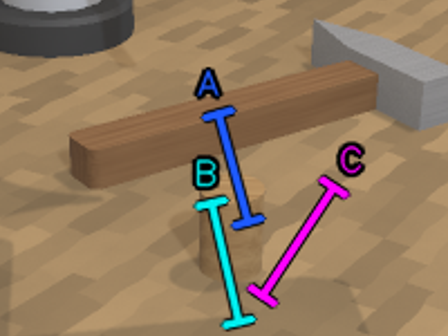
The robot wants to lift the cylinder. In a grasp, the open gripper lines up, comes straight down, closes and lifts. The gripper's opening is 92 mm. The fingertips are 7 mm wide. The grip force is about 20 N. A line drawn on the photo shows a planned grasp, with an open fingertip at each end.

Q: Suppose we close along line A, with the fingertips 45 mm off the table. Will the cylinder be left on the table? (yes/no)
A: yes
